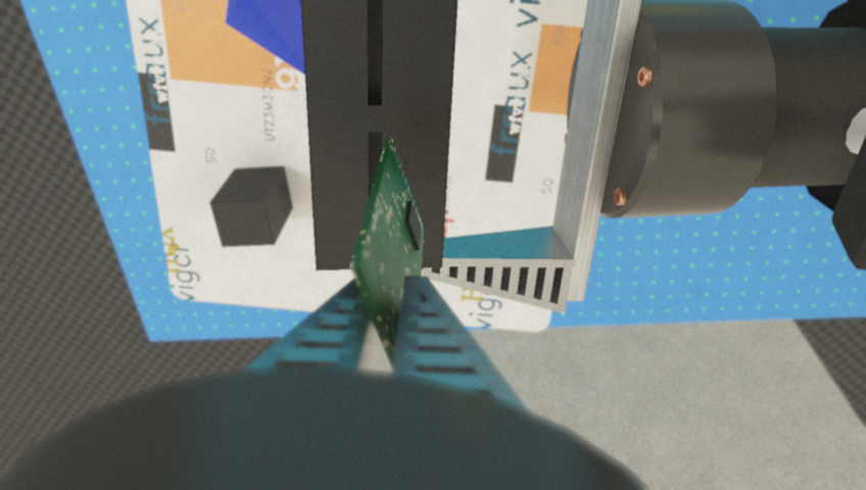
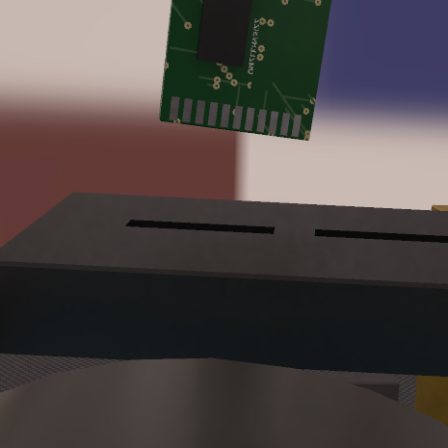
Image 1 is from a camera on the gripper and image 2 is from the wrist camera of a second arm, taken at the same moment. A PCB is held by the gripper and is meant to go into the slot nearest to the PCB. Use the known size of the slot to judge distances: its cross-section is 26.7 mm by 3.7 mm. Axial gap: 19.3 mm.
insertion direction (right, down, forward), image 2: [-0.05, 0.94, 0.34]
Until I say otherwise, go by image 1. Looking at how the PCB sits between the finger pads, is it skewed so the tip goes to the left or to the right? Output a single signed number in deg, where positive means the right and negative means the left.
0.0
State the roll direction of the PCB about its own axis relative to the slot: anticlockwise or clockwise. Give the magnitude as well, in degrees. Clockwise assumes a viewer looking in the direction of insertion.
anticlockwise, 19.9 degrees
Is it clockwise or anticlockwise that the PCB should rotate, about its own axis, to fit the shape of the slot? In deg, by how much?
clockwise, 19.9 degrees
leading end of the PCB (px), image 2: (236, 130)
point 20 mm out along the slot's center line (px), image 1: (377, 212)
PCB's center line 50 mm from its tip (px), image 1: (391, 279)
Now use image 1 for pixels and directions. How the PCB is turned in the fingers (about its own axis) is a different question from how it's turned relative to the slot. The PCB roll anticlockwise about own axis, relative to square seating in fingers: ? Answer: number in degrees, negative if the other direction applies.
19.8
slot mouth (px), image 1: (375, 178)
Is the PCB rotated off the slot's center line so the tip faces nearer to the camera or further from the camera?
further
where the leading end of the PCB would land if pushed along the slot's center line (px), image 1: (400, 153)
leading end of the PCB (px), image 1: (405, 185)
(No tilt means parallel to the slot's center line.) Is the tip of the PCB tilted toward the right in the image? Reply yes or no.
yes
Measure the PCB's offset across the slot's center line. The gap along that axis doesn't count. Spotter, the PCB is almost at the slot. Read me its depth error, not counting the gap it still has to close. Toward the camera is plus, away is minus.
+6.3 mm
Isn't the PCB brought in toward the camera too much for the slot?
Yes
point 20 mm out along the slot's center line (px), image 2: (199, 116)
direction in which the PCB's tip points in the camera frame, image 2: [-0.16, 0.96, 0.22]
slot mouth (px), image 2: (201, 226)
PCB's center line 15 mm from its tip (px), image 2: (249, 35)
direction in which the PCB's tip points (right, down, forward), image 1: [0.01, -0.41, 0.91]
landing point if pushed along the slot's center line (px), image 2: (235, 242)
